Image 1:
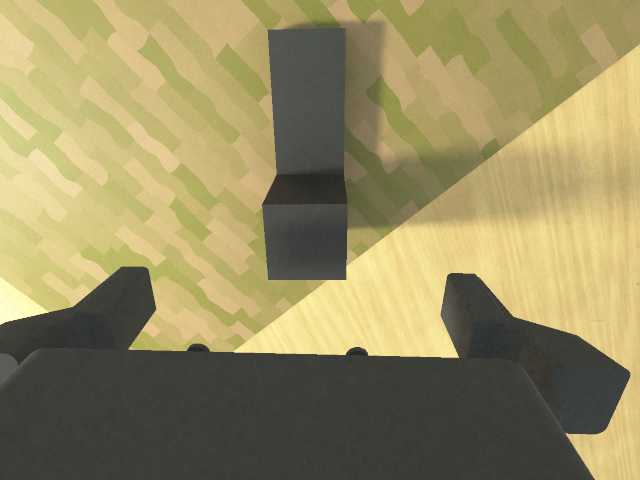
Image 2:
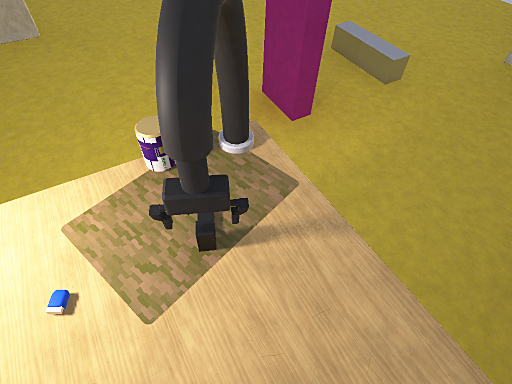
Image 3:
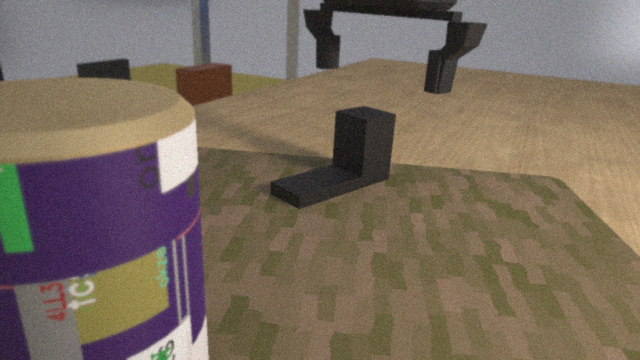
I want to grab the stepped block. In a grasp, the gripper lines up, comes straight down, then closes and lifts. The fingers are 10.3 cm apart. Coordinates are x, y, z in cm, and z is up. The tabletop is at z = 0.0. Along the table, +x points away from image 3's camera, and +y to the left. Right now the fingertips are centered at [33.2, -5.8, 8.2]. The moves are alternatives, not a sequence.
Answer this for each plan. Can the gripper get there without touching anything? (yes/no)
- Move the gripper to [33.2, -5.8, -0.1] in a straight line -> no
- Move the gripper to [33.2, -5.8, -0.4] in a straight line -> no
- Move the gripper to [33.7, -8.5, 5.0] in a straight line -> yes
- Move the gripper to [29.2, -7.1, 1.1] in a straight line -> no
